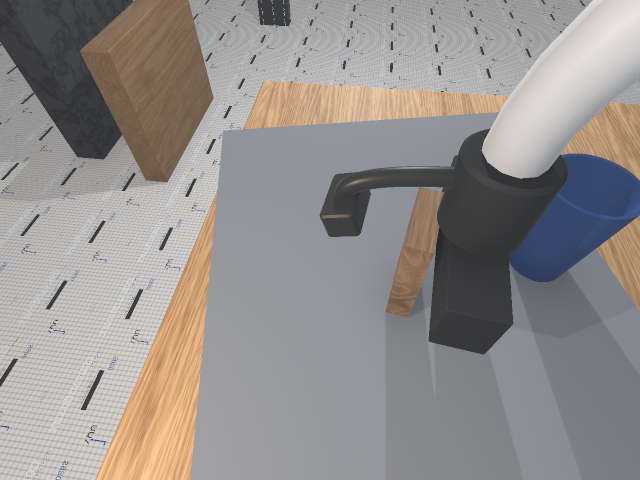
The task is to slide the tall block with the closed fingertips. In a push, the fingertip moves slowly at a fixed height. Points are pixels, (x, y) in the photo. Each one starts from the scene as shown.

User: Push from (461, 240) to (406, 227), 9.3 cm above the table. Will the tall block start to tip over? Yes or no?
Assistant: Yes

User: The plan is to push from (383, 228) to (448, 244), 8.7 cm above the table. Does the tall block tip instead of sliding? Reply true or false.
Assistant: true
